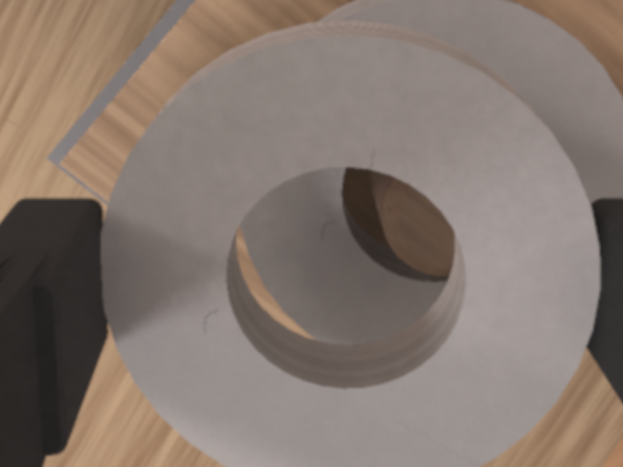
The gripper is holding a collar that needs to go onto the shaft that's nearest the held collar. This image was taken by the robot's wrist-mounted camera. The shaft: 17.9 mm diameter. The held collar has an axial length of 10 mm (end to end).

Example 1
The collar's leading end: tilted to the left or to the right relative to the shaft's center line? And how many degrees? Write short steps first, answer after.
Leading end at (344, 245)
10 mm back along its center line: (345, 280)
If it were straight, that would be at (350, 280)
The difference has a component of 5.7 px to the left
At about 8.65 px/mm, that's 5.7 / 8.65 = 0.7 mm
Its back end leans asin(0.7 / 10) = 4° that way, so its leading end points to the right
Answer: Right, 4°
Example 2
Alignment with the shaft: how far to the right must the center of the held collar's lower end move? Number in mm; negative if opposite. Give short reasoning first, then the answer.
Leading end at (344, 245), shaft at (451, 220)
Gap along the axis ≈ 5.1 mm
Pushed straight on, it lands at (342, 229)
Its miss has a component of 107.0 px to the left
Scale that way ≈ 7.62 px/mm
Offset = 107.0 / 7.62 = 14.0 mm
Answer: 14.0
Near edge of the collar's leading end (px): (272, 32)
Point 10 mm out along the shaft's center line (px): (467, 251)
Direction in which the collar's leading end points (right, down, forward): [0.07, -0.22, 0.97]
